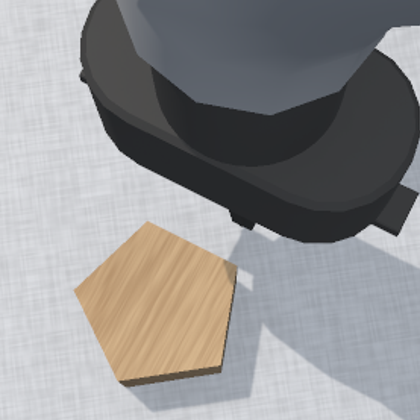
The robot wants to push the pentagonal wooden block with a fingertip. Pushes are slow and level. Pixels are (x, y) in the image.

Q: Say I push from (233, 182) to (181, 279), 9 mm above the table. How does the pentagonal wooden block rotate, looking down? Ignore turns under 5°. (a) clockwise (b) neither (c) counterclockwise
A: b
